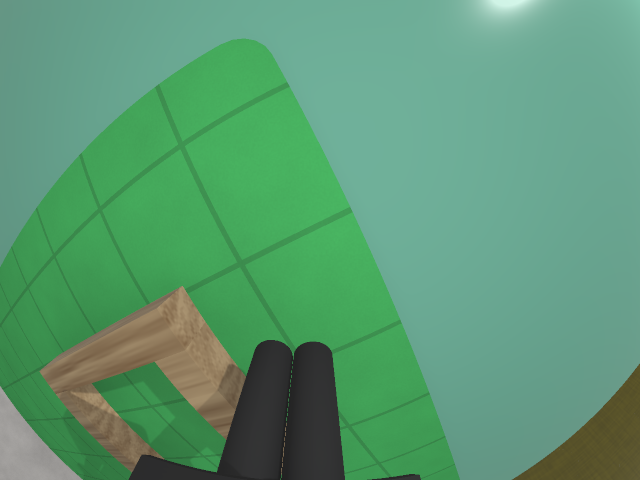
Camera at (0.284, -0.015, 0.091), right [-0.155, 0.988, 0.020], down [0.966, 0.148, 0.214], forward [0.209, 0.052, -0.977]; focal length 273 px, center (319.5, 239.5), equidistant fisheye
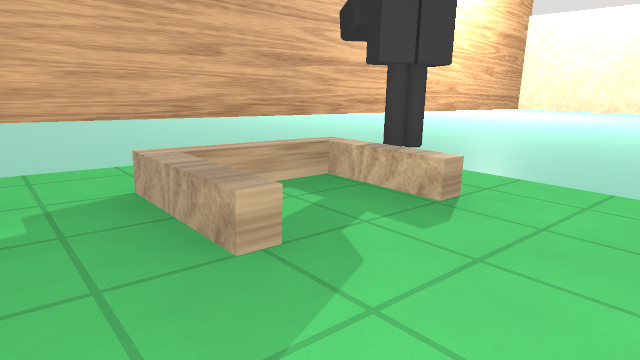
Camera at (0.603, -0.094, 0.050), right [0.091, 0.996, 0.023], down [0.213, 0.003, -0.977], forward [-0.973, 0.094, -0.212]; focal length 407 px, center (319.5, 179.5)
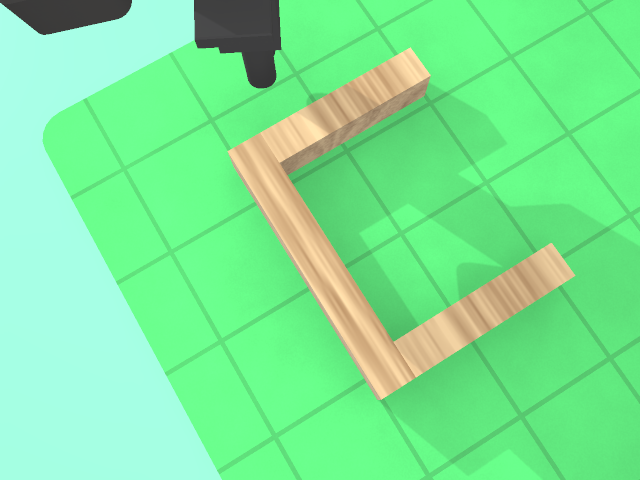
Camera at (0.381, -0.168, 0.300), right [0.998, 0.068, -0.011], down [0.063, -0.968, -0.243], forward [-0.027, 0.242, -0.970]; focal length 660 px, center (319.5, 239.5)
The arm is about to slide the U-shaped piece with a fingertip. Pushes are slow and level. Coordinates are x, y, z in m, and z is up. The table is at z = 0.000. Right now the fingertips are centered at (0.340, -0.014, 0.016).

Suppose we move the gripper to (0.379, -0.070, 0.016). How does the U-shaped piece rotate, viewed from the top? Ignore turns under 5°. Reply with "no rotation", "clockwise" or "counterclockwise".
no rotation

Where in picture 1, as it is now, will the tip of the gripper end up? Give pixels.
(158, 396)

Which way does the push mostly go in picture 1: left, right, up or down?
left

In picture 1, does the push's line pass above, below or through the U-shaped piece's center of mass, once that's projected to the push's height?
Through it
